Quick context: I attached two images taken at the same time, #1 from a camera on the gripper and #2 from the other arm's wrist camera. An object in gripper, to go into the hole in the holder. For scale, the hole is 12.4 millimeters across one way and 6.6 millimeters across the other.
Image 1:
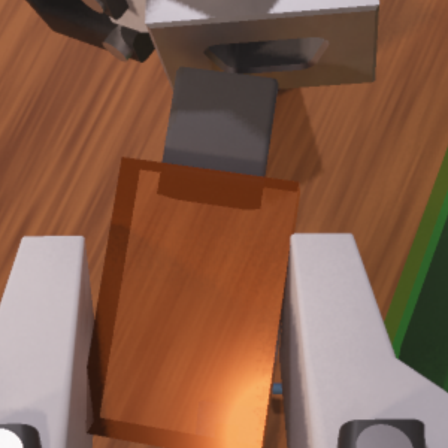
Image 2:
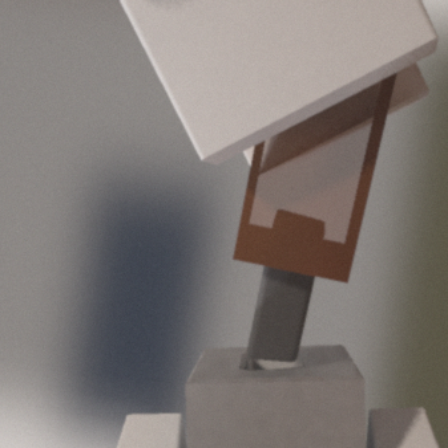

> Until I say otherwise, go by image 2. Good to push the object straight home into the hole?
Not yet. Swing the object's back end 13 degrees left and 12 degrees farther from the camera, pivoting on its tip. Twist it 3 degrees counterclockwise, as seen from its back end. Shift the object 4.2 mm farther from the camera. Then slide it straight in.

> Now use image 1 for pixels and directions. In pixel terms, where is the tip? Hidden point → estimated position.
(229, 77)

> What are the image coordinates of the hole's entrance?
(267, 57)

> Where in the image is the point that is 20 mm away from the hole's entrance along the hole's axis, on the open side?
(275, 233)

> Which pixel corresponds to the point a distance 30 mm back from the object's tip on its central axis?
(186, 355)

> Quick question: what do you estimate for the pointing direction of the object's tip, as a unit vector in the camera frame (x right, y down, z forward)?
[0.15, -0.98, 0.14]

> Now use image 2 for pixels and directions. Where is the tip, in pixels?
(273, 346)

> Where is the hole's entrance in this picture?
(274, 360)

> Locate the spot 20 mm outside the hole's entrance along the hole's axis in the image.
(270, 181)

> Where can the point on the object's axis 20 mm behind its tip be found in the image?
(312, 163)

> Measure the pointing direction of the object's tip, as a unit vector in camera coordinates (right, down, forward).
[-0.19, 0.94, 0.30]

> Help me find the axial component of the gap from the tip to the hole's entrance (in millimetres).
2.1 mm

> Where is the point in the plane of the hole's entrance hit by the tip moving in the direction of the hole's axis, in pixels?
(274, 366)

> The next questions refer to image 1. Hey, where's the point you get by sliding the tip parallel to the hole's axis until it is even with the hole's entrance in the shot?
(229, 59)

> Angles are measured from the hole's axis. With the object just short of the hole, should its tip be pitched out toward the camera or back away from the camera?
Back away from the camera

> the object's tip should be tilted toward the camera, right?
no
